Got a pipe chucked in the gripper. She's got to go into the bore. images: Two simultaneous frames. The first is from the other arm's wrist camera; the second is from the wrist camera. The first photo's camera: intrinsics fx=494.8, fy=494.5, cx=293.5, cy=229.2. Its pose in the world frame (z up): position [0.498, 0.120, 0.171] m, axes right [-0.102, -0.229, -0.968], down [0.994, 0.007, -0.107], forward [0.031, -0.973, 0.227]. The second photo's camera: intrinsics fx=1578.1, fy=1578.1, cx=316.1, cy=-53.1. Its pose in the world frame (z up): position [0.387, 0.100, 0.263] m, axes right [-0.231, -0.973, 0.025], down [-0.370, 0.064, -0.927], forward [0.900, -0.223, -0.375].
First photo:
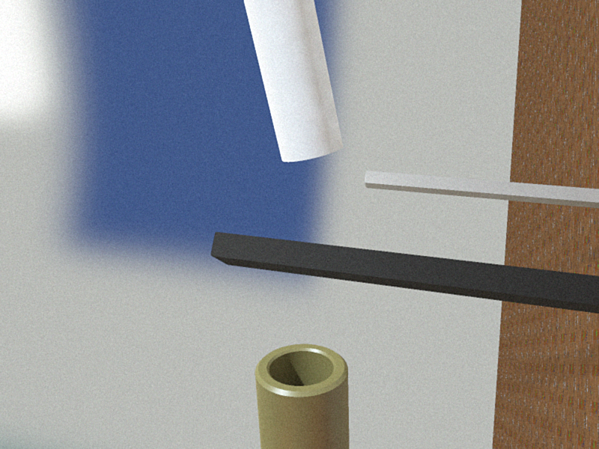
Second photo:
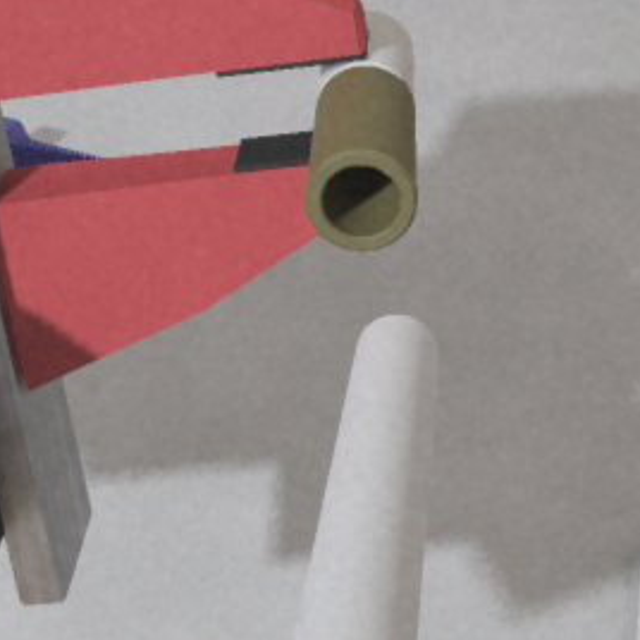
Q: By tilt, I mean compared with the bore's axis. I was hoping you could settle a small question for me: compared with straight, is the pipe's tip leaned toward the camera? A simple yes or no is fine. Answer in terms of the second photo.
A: No
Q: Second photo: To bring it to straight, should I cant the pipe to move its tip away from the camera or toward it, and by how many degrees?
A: Tip toward the camera, 10°
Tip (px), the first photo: (312, 153)
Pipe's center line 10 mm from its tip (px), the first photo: (291, 60)
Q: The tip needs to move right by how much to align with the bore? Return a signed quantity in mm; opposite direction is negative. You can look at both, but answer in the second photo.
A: -3.6
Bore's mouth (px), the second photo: (361, 202)
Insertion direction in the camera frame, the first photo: [0.05, 0.96, 0.28]
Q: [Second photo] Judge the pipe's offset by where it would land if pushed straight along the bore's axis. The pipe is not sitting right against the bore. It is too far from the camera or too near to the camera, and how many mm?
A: Too far from the camera, by 1.5 mm.
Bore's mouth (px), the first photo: (301, 365)
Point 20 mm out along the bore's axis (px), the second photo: (355, 307)
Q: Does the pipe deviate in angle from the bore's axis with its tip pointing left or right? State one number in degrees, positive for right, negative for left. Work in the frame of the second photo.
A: 3
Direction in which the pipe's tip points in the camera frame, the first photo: [0.22, 0.93, 0.29]
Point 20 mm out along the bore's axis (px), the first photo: (293, 201)
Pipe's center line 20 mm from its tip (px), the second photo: (381, 462)
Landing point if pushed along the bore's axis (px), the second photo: (397, 217)
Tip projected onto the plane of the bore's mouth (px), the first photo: (319, 351)
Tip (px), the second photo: (397, 354)
